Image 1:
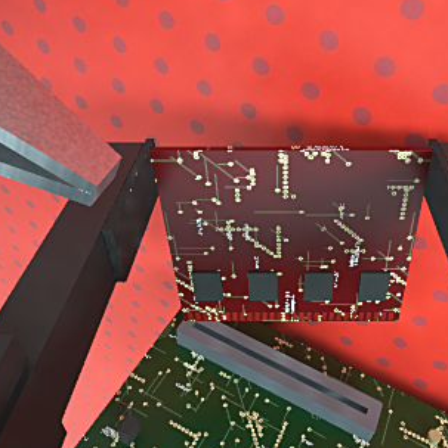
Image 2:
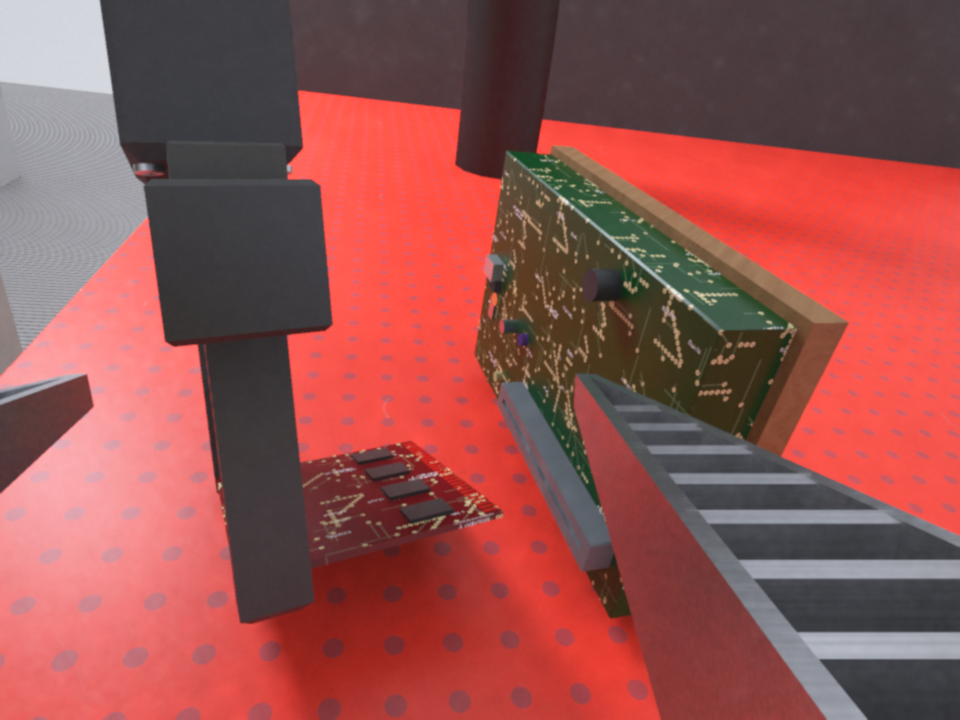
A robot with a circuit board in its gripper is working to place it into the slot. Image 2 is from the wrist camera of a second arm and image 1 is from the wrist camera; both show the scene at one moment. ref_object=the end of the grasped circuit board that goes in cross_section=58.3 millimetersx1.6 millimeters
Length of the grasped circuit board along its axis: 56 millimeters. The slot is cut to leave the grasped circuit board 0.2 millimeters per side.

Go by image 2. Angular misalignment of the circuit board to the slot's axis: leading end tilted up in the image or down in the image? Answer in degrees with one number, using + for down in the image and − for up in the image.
-7
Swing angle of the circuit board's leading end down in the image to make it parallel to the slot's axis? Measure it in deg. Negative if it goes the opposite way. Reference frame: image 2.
+7
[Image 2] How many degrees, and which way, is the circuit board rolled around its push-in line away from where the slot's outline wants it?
23° counterclockwise.
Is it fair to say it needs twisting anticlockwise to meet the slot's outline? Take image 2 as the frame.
No
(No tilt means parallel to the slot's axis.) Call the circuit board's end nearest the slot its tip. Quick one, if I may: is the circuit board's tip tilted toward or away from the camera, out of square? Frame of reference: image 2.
Away
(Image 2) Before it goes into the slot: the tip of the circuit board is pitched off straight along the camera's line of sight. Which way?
Away from the lens
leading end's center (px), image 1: (291, 319)
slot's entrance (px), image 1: (276, 365)
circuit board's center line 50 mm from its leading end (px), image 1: (291, 171)
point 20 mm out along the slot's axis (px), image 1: (285, 329)
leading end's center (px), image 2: (450, 472)
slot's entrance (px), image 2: (535, 463)
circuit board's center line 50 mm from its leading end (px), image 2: (251, 517)
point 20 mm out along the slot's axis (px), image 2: (466, 470)
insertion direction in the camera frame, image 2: [0.95, -0.03, 0.30]
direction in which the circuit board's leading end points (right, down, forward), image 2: [0.90, -0.12, 0.42]
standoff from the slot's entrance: 23.9 mm
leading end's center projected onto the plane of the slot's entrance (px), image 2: (534, 464)
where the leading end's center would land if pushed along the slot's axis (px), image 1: (280, 363)
